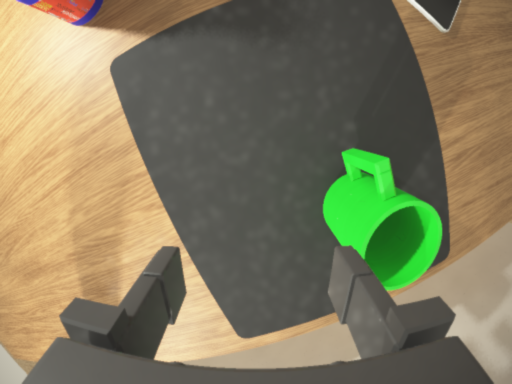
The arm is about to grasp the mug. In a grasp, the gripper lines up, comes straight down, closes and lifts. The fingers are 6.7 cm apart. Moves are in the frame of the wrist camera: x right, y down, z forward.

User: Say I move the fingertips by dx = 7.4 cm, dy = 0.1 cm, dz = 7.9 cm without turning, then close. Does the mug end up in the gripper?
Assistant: Yes
